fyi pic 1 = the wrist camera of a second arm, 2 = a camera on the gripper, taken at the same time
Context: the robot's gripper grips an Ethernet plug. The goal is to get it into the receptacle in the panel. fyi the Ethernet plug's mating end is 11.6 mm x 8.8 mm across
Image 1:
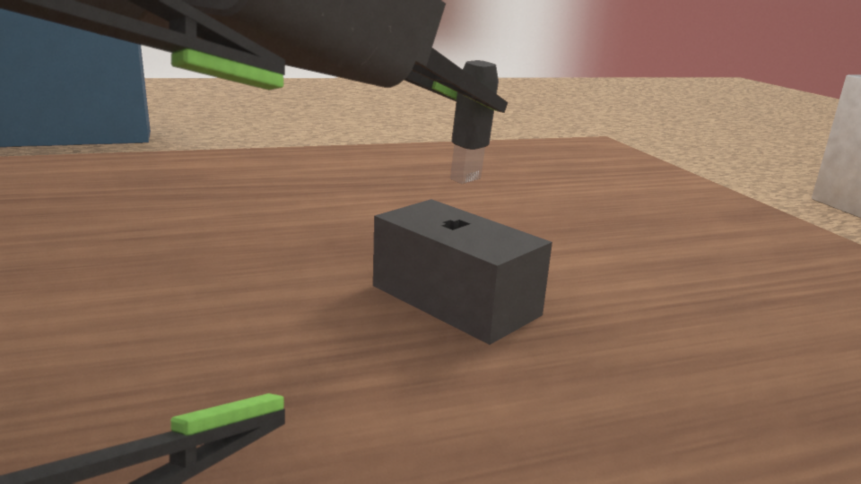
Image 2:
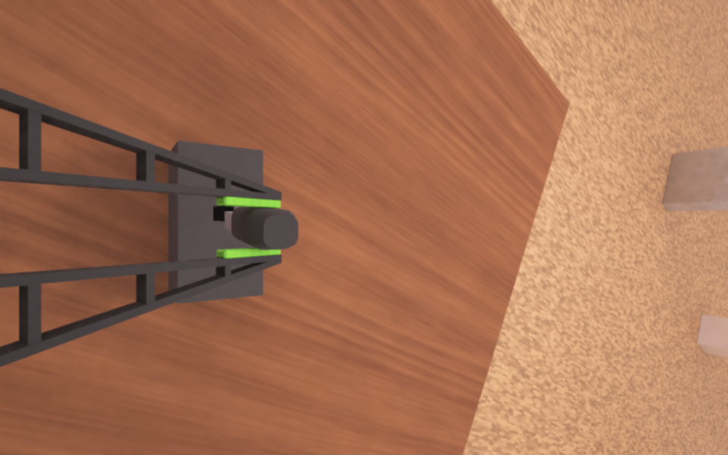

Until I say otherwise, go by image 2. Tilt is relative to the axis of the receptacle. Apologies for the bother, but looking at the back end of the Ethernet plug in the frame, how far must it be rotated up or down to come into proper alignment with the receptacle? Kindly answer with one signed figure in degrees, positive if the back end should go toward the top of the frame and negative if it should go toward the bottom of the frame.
+5.0°

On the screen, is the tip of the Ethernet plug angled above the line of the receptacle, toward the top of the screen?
Yes

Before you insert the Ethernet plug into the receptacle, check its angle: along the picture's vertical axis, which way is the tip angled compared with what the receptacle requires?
Up

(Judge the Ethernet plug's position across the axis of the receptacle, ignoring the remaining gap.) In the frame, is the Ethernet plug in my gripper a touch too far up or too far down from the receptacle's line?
down

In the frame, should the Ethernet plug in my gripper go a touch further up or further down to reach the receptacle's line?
up
